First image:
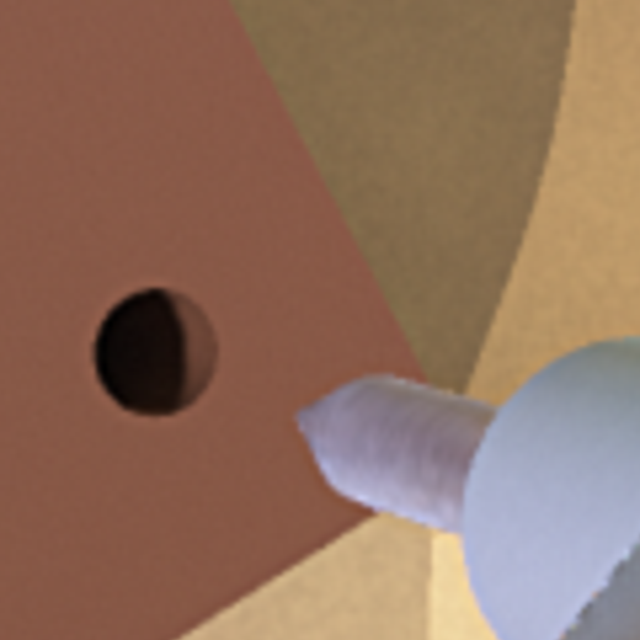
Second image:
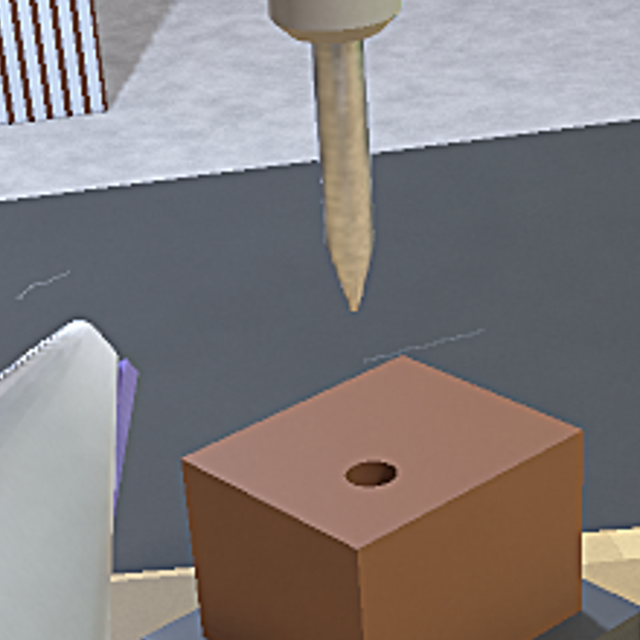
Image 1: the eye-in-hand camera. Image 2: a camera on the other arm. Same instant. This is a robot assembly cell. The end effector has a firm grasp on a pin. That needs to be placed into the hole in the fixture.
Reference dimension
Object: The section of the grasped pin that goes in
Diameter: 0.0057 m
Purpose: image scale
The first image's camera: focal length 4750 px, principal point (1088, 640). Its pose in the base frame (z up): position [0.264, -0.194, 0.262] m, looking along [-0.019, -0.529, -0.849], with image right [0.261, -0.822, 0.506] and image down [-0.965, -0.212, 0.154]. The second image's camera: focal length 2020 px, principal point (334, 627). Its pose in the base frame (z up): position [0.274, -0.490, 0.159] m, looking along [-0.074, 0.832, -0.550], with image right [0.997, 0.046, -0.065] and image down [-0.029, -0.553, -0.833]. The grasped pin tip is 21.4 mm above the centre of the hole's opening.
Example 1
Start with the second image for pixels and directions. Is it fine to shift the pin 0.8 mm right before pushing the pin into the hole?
Yes. It's already straight, so go ahead.

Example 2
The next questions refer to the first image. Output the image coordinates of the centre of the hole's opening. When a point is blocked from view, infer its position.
(156, 353)

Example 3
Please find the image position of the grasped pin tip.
(305, 417)

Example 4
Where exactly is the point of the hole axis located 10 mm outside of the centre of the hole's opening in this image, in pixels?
(228, 374)

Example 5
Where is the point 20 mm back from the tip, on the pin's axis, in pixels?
(482, 472)

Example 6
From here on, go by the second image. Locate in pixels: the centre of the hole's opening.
(371, 474)

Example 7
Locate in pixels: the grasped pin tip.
(354, 309)

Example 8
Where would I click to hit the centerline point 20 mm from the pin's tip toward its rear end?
(343, 142)

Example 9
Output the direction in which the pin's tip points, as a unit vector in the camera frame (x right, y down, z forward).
[0.06, 0.83, 0.55]

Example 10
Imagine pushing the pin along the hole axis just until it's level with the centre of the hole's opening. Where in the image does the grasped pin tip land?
(365, 472)

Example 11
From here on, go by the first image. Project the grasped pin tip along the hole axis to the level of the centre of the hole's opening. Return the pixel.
(144, 366)
